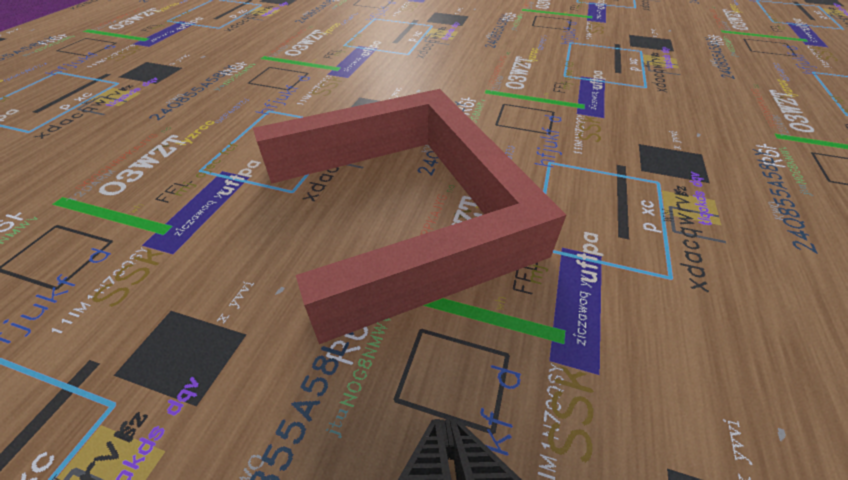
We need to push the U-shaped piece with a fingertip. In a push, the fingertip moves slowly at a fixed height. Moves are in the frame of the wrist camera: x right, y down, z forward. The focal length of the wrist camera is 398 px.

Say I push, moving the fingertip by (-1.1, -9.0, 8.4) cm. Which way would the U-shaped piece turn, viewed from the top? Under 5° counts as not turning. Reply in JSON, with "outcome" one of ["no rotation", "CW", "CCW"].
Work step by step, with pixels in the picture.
The push goes from (444, 425) to (418, 206).
In the picture, it goes mostly up.
The center of mass is at (418, 181). Projected to the push's height, it's at (419, 191).
The push's line passes through the center of mass.
Pushing up, through the center of mass, slides it with almost no turn.
Answer: {"outcome": "no rotation"}

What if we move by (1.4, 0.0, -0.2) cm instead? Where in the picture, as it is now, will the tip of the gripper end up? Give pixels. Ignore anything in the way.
(482, 427)
